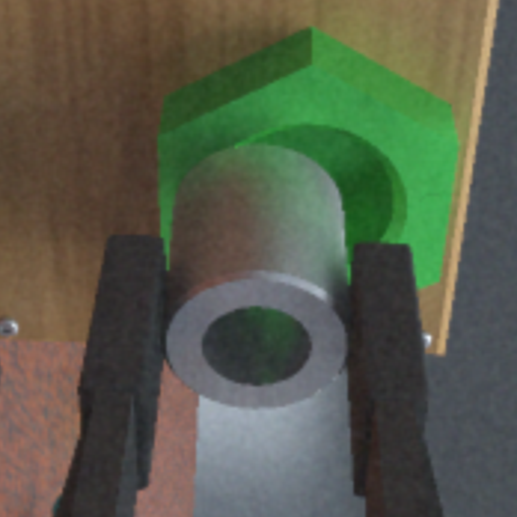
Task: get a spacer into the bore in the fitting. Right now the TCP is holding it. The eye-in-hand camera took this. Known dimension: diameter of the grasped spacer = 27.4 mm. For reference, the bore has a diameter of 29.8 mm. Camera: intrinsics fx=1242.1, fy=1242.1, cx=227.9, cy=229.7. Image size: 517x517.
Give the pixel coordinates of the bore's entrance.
(303, 211)
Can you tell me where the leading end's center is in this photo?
(257, 213)
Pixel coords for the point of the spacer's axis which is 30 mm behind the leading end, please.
(256, 343)
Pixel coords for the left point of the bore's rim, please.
(213, 211)
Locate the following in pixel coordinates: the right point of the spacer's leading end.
(342, 213)
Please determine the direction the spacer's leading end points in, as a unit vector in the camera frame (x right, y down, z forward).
[0.02, -0.63, 0.78]
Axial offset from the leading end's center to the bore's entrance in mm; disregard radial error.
3.0 mm
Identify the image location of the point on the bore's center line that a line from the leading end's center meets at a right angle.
(304, 222)
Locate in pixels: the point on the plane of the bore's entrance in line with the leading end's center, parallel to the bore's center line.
(257, 203)
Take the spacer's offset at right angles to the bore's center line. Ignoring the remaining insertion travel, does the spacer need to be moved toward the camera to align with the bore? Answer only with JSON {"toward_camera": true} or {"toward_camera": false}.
{"toward_camera": false}
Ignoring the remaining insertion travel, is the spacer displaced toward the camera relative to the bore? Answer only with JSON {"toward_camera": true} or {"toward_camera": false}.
{"toward_camera": true}
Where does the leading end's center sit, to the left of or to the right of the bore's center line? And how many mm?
Left, 7.6 mm
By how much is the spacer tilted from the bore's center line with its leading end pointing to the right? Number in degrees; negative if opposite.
-1
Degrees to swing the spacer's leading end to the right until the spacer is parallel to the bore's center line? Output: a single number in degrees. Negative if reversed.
1
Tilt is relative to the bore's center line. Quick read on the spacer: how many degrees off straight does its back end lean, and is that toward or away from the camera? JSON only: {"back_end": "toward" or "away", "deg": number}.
{"back_end": "away", "deg": 2}
